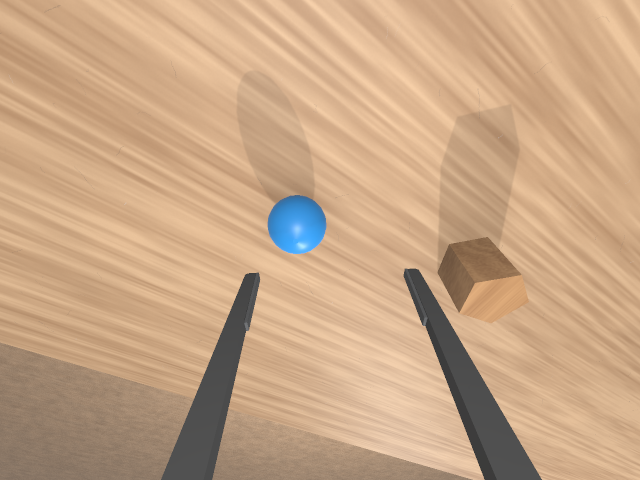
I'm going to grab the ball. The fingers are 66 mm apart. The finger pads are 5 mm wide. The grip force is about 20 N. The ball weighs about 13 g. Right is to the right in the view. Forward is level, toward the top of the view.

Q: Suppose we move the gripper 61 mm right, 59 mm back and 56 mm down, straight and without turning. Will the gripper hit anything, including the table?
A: Yes

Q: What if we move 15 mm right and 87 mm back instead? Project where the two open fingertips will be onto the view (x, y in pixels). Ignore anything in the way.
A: [299, 380] and [404, 377]

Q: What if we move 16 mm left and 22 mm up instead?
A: [210, 314] and [378, 309]
